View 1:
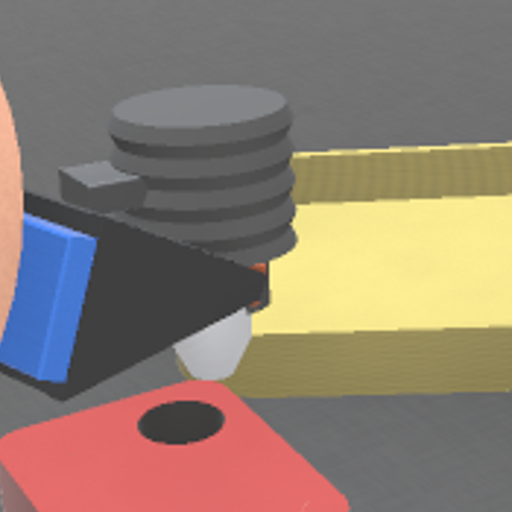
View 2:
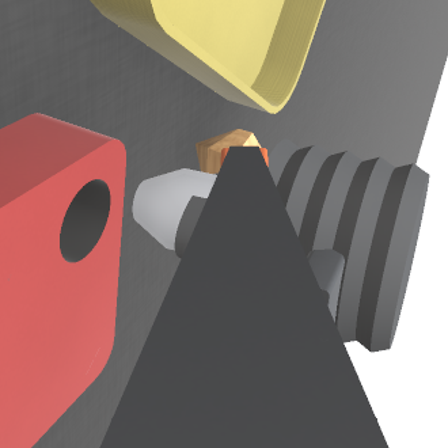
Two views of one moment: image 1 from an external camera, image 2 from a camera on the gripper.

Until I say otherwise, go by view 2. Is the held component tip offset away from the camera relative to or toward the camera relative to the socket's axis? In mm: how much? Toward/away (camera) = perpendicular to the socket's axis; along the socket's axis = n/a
6 mm away
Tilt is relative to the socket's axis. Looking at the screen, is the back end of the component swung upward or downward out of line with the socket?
upward
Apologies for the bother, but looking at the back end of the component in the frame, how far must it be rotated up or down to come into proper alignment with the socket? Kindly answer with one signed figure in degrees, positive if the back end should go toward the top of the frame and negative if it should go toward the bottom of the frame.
-6.6°
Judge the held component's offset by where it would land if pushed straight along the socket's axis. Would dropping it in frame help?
Yes
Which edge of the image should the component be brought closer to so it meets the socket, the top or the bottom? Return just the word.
bottom
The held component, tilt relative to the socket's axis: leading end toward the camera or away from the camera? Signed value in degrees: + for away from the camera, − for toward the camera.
-0.2
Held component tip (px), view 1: [212, 371]
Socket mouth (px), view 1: [181, 422]
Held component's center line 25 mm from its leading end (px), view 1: [206, 253]
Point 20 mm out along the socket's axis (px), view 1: [173, 333]
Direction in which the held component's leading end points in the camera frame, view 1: [0.07, 0.92, 0.38]
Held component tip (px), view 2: [142, 200]
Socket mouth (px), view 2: [86, 221]
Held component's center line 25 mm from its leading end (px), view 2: [258, 227]
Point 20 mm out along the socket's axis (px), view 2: [174, 254]
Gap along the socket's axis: 7 mm
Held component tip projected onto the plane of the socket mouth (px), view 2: [111, 189]
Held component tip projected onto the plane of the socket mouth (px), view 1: [214, 403]
